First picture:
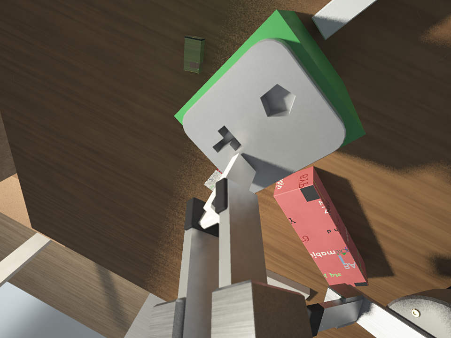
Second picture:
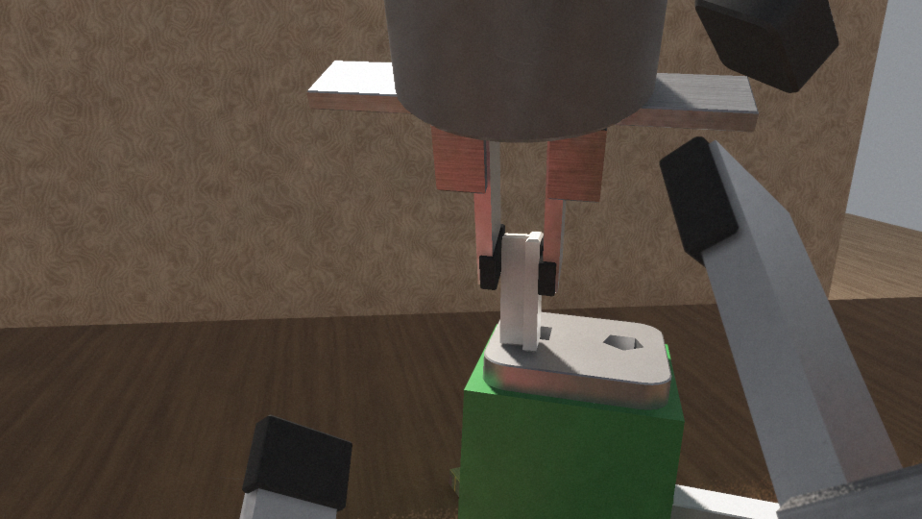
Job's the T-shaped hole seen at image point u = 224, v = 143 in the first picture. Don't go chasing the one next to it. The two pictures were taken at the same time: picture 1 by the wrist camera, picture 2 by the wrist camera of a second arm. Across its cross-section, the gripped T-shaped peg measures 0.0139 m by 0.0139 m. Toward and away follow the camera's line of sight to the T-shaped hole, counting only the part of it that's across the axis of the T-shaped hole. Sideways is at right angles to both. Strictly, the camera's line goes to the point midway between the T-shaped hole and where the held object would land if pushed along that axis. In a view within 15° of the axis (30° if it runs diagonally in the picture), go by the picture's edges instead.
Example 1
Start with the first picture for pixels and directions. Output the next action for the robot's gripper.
Swing the gripped T-shaped peg's back end 2.3° closer to the camera, pivoting on its tip. Move the gripped T-shaped peg 13.4 mm left and 8.6 mm closer to the camera. Then guide it straight in.
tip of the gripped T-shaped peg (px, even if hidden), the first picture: (238, 167)
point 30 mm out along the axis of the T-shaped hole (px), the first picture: (202, 174)
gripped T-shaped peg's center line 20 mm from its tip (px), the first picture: (227, 190)
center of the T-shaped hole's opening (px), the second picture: (532, 331)
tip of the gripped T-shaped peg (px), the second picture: (519, 344)
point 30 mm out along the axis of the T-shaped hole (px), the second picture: (538, 257)
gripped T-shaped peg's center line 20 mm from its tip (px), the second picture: (520, 292)
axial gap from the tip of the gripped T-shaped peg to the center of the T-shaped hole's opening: 0.4 mm
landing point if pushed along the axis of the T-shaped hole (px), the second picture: (519, 345)
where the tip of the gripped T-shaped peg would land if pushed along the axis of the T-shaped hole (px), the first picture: (238, 167)
